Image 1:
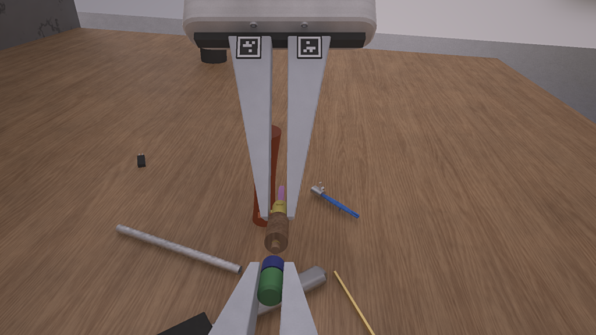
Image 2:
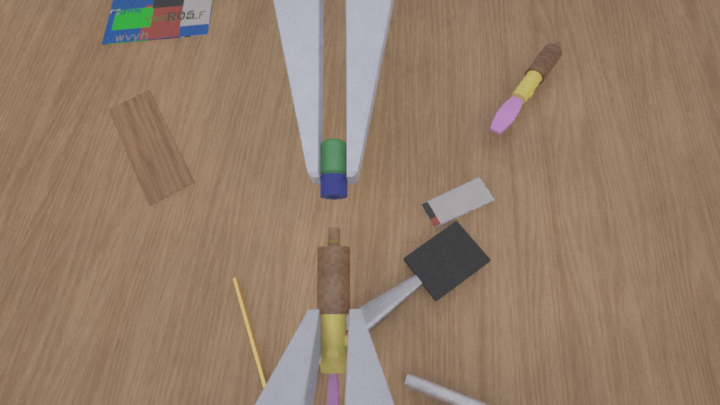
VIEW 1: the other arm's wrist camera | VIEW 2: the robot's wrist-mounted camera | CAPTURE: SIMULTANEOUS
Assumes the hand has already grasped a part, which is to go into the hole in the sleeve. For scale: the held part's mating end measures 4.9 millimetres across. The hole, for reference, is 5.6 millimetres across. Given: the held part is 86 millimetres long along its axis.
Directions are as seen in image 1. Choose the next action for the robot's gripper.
It's lined up and straight, so push it straight in.
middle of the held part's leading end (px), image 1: (275, 250)
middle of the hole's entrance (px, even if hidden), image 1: (273, 265)
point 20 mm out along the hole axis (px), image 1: (275, 244)
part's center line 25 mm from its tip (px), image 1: (277, 227)
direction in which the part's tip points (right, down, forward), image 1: [0.00, 0.32, -0.95]
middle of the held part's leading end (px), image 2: (333, 228)
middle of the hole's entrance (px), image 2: (333, 196)
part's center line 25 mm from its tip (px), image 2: (333, 290)
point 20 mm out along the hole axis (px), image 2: (333, 244)
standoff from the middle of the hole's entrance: 13.2 mm
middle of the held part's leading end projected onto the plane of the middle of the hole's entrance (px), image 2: (333, 196)
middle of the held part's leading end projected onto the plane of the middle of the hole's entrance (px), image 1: (273, 265)
